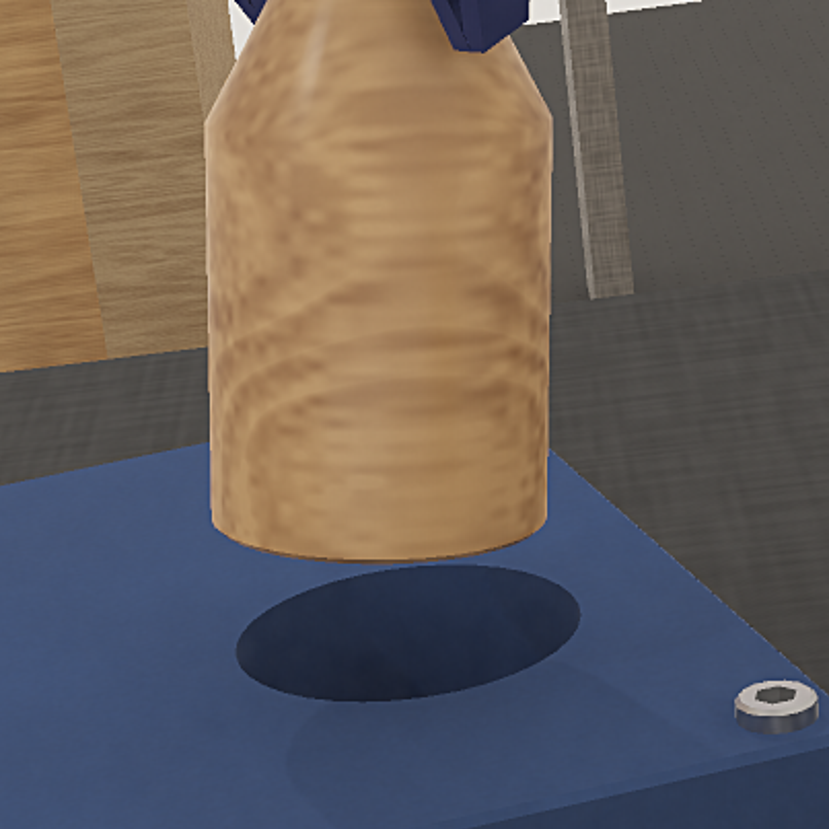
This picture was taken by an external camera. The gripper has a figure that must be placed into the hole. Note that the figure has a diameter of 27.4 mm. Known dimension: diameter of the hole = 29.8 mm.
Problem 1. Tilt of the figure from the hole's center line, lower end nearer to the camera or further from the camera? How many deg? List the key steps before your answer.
If it were straight, the figure would be seen about 70° from end-on
It's seen about 75° from end-on
Its tail end leans 75 - 70 = 5° further from the camera, so its lower end points nearer to the camera
Final answer: nearer, 5 degrees
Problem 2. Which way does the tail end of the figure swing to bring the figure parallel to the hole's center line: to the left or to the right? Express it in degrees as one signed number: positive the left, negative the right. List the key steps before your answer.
Lower end at (378,520)
30 mm back along its center line: (377,155)
If it were straight, that would be at (332,166)
The difference has a component of 46.7 px to the right
At about 12.72 px/mm, that's 46.7 / 12.72 = 3.7 mm
Its tail end leans asin(3.7 / 30) = 7° that way, so its lower end points to the left
Final answer: 7
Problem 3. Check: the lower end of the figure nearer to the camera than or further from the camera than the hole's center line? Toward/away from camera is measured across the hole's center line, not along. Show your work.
Lower end at (378,520), hole at (406,630)
Gap along the axis ≈ 13.3 mm
Pushed straight in, it lands at (397,668)
Its miss has a component of 36.5 px nearer to the camera
Scale that way ≈ 4.53 px/mm
Offset = 36.5 / 4.53 = 8.1 mm
Final answer: nearer
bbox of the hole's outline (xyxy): [236, 564, 580, 701]
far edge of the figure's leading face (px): (371,481)
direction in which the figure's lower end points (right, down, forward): [0.03, 0.96, 0.29]
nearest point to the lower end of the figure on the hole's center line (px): (388,486)
